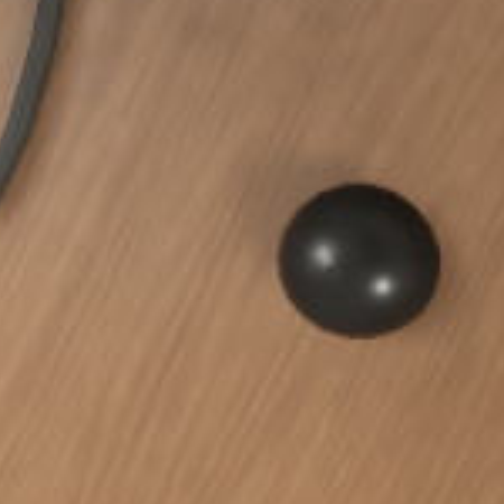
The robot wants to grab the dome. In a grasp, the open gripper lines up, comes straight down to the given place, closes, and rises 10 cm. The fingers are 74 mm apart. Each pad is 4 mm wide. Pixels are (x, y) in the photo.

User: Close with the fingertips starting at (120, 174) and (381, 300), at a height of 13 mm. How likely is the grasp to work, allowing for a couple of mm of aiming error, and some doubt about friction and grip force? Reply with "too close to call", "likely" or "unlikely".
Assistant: unlikely
